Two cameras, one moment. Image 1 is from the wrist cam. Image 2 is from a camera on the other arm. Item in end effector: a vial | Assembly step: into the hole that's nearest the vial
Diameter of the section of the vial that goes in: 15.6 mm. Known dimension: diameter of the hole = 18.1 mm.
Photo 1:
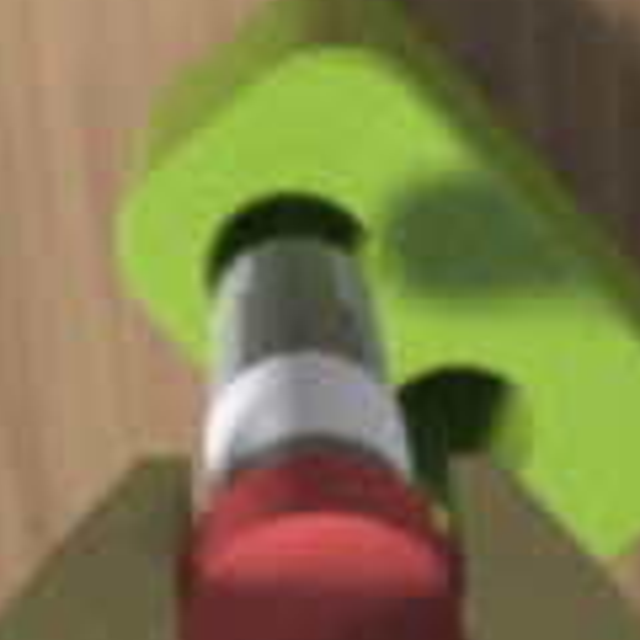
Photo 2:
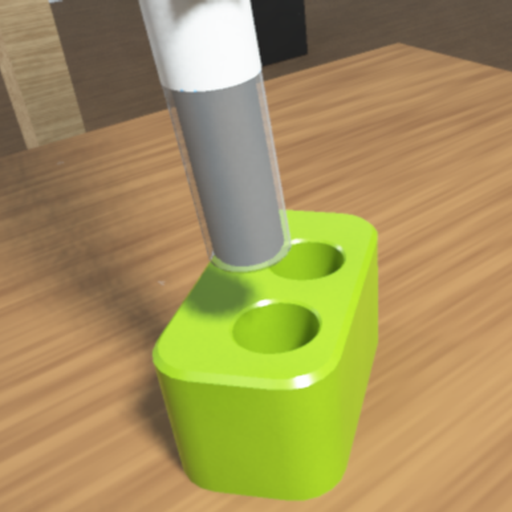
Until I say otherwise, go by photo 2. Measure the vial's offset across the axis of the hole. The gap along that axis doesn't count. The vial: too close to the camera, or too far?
Too close

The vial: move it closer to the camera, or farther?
Farther

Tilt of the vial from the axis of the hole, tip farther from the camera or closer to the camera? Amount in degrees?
0°

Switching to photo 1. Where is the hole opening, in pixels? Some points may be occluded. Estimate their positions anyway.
[293, 273]

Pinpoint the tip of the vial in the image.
[295, 311]

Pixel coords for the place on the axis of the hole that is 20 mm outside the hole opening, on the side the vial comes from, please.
[294, 349]

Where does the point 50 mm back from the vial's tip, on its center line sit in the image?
[313, 534]

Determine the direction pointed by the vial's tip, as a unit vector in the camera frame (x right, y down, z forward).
[-0.04, -0.12, 0.99]

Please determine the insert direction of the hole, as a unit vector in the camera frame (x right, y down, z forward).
[-0.02, -0.18, 0.98]

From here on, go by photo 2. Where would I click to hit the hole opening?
[275, 325]

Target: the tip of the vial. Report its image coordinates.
[250, 252]

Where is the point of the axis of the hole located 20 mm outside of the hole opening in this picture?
[265, 239]

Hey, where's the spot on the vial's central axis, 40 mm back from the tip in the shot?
[200, 23]

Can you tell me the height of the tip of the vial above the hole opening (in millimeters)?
18.3 mm

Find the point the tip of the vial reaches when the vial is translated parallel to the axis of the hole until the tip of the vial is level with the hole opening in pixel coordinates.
[261, 330]

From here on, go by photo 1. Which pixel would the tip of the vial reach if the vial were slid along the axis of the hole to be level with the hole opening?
[294, 244]
